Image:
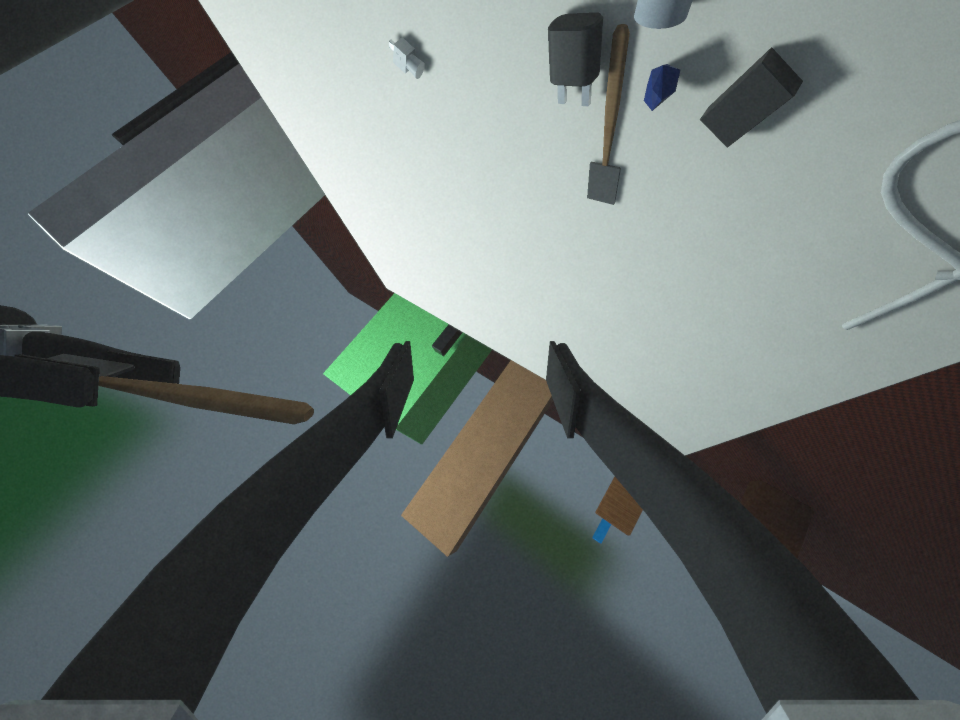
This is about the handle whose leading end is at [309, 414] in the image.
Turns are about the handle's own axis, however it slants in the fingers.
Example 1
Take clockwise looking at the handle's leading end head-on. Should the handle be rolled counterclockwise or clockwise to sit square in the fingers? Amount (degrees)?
18.4 deg clockwise

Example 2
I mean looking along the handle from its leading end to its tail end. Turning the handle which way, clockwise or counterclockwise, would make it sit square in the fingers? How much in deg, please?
18.4 deg clockwise
